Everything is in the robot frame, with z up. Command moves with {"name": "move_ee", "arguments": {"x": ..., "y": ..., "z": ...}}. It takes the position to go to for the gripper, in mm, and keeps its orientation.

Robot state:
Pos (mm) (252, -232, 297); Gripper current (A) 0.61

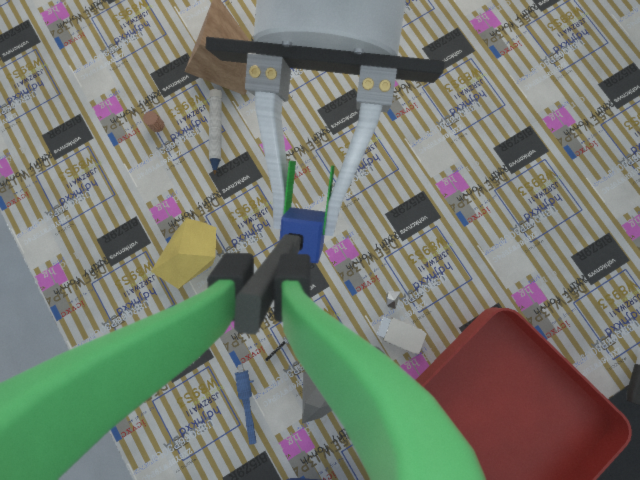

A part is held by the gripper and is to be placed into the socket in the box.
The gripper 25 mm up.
{"name": "move_ee", "arguments": {"x": 252, "y": -232, "z": 322}}
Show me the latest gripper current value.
0.61 A
